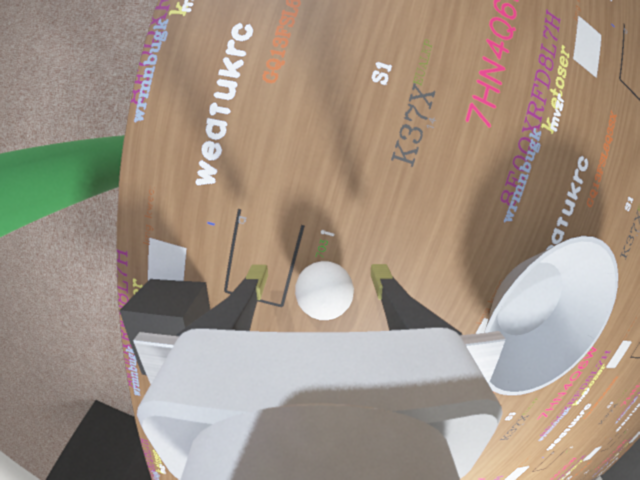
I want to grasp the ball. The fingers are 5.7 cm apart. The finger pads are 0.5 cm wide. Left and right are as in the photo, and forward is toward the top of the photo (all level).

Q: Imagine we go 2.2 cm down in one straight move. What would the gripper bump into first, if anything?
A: Nothing
